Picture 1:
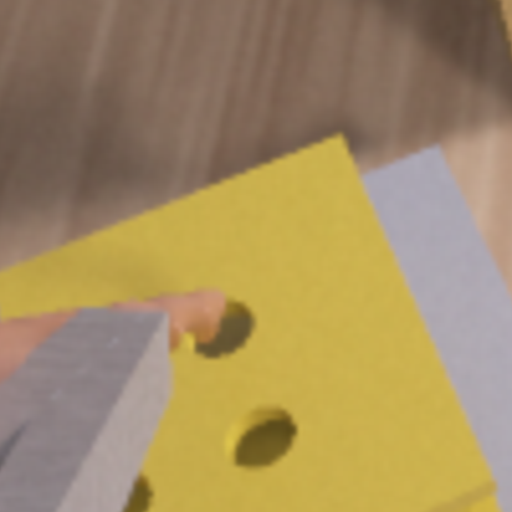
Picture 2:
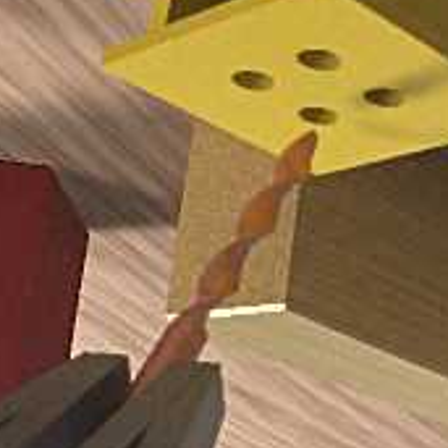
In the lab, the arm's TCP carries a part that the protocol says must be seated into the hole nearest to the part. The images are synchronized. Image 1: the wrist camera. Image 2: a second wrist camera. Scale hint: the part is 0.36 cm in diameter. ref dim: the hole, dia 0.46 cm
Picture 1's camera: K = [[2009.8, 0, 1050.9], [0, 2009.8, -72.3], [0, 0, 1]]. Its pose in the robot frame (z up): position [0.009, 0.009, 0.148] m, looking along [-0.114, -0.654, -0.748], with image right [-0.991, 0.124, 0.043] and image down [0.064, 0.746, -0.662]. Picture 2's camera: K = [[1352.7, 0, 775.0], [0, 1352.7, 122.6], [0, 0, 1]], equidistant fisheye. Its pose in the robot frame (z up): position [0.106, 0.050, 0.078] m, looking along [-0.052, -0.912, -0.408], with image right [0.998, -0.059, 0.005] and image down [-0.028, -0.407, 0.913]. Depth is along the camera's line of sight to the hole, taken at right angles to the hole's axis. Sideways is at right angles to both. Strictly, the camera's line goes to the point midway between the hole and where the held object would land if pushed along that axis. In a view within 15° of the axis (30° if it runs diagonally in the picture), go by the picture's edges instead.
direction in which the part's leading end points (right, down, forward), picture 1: [-0.17, 0.14, 0.98]

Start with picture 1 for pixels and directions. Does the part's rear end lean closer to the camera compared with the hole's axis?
yes

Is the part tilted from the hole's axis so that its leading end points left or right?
right
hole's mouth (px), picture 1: (220, 328)
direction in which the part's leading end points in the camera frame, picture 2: [0.09, -0.53, 0.84]
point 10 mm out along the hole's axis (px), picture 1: (180, 250)
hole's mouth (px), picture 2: (319, 116)
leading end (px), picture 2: (309, 143)
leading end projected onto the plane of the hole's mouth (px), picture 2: (314, 112)
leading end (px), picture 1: (208, 315)

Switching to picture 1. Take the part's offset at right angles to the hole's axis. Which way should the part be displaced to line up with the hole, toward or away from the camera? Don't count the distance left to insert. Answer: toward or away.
away

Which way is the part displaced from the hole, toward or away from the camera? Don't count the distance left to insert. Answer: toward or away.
toward
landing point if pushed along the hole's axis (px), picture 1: (221, 341)
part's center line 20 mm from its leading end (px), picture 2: (231, 264)
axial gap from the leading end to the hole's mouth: 3.5 mm
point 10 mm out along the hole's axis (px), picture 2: (307, 207)

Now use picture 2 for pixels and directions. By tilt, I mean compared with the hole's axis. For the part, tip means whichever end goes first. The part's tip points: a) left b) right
b

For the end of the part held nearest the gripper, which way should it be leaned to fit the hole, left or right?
right
